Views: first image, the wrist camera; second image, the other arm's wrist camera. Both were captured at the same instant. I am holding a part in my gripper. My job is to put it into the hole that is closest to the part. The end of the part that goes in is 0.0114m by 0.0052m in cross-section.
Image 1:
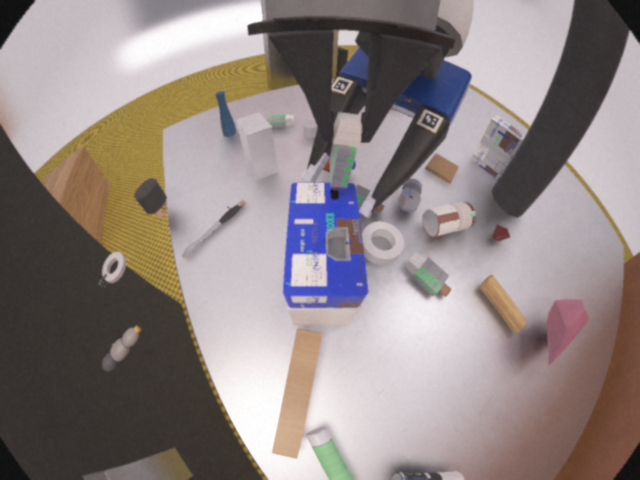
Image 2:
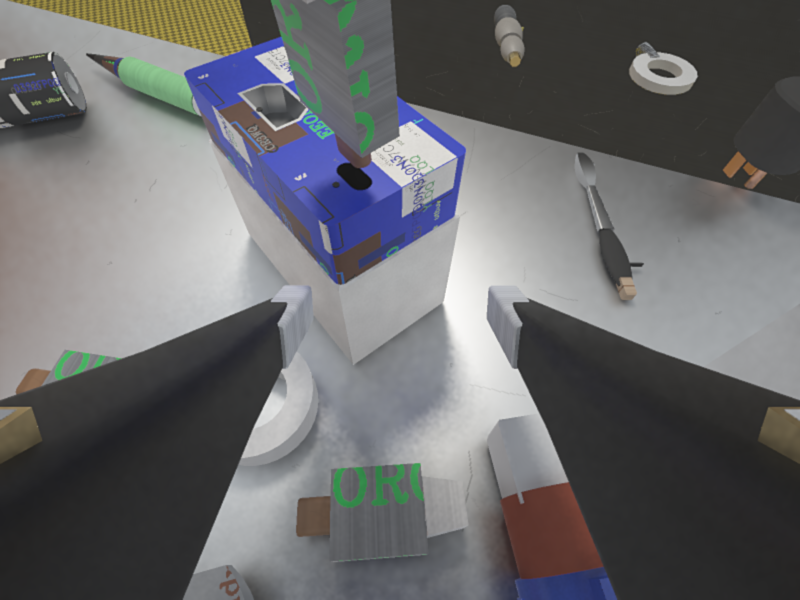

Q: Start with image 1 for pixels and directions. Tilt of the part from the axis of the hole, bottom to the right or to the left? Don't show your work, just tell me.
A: Left

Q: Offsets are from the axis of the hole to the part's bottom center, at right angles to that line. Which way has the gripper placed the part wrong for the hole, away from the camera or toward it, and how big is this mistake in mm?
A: Away from the camera, 1.5 mm.

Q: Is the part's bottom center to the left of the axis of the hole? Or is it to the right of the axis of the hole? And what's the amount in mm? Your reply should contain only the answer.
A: Left, 0.1 mm

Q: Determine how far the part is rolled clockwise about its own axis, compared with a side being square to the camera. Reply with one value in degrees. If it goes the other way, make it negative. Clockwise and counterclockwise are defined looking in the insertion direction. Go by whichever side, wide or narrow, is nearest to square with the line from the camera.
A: -11

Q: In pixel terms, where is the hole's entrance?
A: [334, 193]

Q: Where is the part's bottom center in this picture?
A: [335, 184]

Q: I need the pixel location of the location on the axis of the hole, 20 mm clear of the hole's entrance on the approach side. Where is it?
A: [336, 173]

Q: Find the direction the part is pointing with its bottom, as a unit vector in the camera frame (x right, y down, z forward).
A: [-0.11, 0.51, 0.85]

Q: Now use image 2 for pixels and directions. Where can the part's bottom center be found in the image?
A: [354, 155]

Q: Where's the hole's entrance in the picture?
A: [354, 176]

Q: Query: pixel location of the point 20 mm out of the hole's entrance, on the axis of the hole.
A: [347, 109]

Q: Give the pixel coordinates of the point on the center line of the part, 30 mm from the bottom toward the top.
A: [332, 34]

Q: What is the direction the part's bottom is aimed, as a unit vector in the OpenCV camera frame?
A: [0.06, 0.49, 0.87]

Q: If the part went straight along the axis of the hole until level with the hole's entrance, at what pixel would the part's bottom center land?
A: [357, 179]

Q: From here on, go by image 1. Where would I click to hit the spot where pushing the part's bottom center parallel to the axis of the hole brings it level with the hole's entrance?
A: [334, 192]

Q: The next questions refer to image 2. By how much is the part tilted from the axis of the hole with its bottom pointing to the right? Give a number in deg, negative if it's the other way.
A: 4

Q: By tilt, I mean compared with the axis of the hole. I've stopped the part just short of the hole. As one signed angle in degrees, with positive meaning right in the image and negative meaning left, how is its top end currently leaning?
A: -4°

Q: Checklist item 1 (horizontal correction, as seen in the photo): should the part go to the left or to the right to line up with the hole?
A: Left

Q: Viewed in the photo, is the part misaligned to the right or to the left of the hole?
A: Right

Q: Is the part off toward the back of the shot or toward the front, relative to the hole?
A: Toward the front

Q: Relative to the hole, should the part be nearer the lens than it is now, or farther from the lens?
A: Farther
